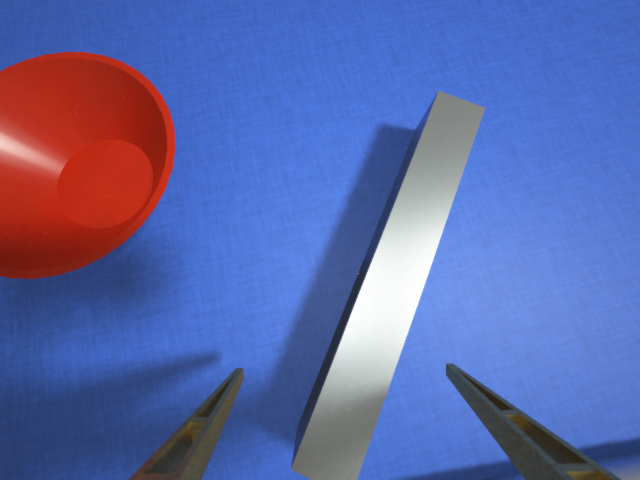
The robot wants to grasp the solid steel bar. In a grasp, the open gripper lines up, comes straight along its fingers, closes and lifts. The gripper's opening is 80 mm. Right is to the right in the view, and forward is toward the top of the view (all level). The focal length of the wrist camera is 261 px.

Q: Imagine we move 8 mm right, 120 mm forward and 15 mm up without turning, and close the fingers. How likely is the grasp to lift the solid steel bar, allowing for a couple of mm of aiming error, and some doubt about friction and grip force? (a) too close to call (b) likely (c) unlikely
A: c
